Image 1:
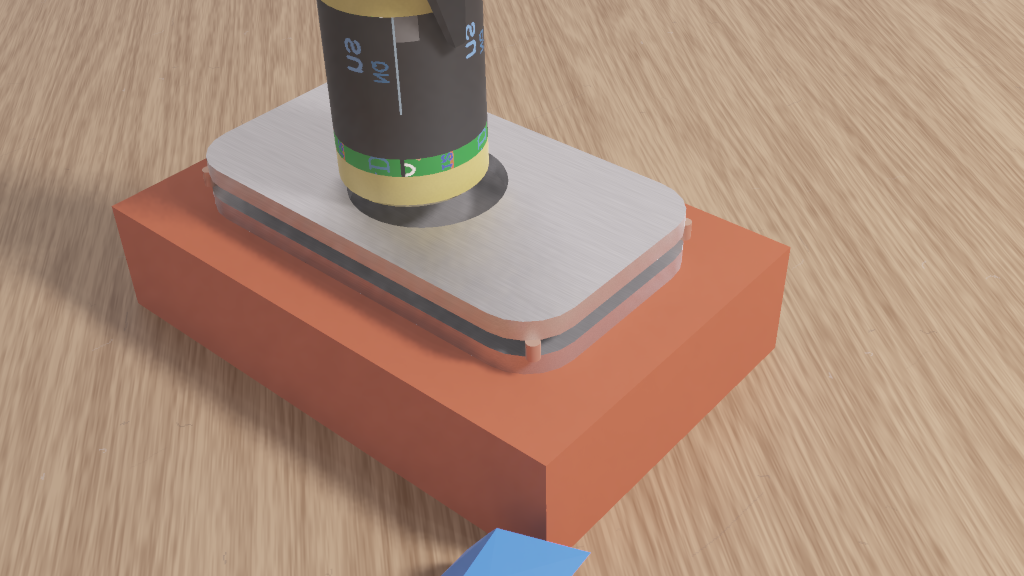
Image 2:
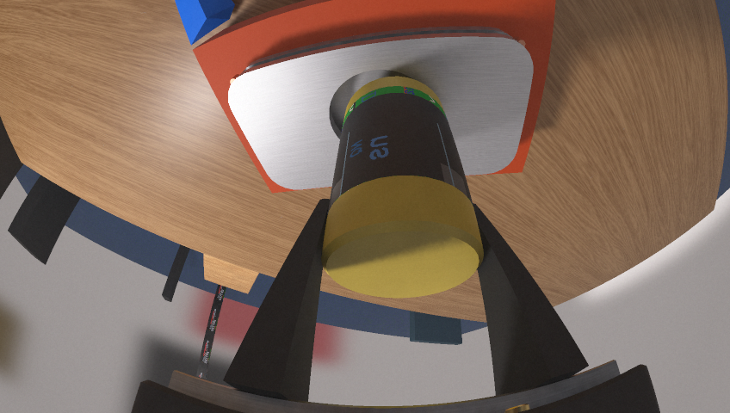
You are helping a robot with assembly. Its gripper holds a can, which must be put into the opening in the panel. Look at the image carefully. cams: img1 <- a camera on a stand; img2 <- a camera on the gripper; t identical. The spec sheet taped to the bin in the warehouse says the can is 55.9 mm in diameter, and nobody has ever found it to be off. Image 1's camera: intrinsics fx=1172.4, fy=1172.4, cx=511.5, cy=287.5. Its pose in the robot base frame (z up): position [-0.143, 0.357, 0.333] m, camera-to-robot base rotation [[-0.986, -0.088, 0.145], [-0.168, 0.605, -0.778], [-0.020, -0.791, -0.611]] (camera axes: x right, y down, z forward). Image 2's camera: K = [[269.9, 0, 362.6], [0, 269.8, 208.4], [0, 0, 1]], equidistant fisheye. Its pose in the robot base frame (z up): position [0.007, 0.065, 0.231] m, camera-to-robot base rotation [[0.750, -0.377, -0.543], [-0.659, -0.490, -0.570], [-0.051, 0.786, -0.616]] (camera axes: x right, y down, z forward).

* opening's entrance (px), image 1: [427, 181]
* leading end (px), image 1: [414, 168]
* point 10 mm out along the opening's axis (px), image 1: [426, 158]
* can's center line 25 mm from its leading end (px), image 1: [409, 109]
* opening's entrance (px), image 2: [381, 117]
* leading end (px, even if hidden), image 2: [394, 119]
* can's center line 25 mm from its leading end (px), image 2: [396, 146]
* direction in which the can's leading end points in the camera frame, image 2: [0.05, -0.79, 0.62]
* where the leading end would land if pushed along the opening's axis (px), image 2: [394, 117]
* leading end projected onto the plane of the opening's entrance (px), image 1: [414, 173]

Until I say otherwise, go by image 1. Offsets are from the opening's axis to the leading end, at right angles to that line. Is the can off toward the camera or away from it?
away

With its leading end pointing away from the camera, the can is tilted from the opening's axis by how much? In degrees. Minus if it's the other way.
0

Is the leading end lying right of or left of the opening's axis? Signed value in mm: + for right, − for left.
-4.6

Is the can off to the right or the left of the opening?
It's off to the left.

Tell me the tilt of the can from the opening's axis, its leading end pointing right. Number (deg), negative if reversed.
0

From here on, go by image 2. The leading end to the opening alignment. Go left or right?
left
